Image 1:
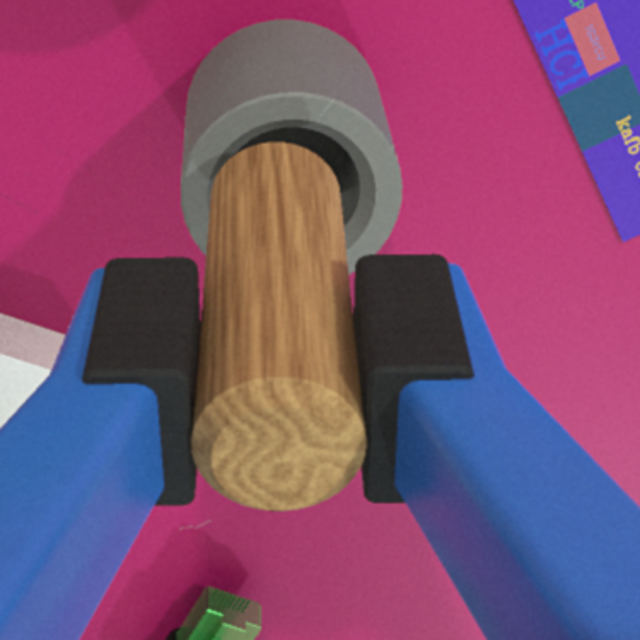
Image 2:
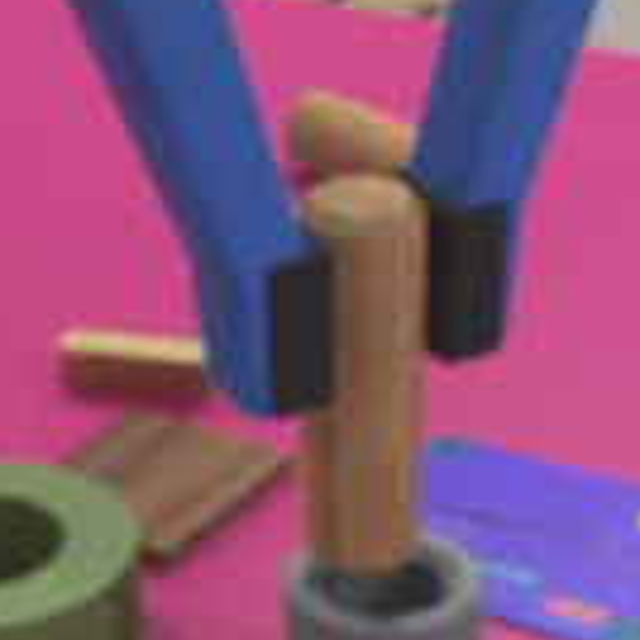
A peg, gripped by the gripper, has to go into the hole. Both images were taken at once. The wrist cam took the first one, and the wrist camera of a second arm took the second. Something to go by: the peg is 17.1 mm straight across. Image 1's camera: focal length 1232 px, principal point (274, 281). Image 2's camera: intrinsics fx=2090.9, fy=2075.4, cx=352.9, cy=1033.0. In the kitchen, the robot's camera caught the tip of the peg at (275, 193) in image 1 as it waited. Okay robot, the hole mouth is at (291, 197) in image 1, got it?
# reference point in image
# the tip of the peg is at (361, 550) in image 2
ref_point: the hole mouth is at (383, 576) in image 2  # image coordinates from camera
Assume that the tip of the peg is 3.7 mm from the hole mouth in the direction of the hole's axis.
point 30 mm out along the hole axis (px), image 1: (303, 316)
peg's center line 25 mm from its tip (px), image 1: (276, 297)
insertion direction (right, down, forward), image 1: [-0.03, -0.52, 0.85]
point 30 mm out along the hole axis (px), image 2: (386, 387)
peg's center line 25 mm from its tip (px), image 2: (360, 395)
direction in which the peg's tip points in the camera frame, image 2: [0.01, 0.70, 0.71]
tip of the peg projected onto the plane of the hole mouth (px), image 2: (361, 572)
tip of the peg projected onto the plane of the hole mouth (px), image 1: (274, 180)
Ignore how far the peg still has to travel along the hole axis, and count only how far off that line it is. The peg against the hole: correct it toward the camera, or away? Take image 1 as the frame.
away
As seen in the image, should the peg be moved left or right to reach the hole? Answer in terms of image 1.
Right
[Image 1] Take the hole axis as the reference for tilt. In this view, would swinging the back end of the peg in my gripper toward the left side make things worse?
Yes
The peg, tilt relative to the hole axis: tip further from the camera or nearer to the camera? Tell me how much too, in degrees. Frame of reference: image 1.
1° nearer
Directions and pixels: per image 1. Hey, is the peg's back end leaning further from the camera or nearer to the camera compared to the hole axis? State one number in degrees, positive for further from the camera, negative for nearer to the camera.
1
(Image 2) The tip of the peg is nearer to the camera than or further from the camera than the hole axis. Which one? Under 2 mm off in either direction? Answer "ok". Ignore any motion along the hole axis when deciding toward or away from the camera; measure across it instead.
ok
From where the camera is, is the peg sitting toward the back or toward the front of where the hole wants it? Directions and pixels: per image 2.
back
